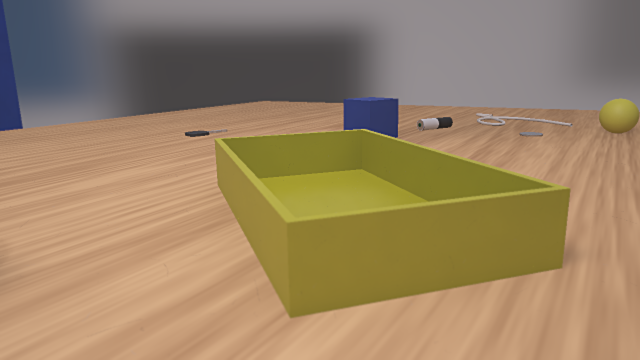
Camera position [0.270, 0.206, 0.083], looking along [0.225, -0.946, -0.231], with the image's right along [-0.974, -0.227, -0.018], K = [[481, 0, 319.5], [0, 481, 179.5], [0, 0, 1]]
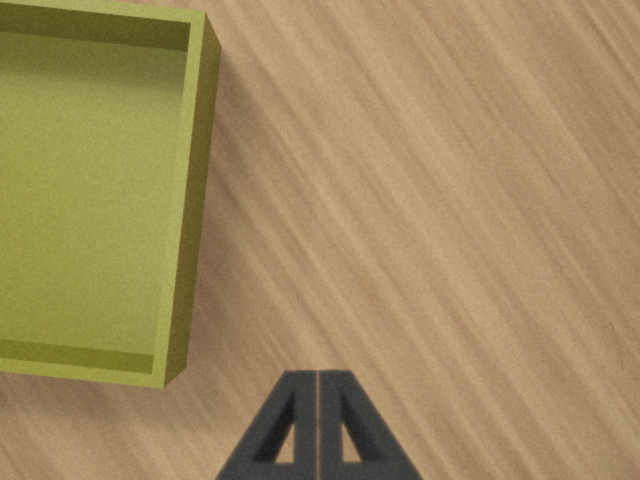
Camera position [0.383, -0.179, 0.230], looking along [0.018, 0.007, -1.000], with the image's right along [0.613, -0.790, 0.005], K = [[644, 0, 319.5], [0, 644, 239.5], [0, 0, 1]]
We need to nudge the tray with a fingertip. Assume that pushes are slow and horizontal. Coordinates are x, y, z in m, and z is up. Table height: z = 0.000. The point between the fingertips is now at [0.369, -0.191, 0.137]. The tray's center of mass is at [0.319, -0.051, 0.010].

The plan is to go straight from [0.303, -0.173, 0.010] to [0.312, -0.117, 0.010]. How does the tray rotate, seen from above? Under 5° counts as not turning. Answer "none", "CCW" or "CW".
CCW
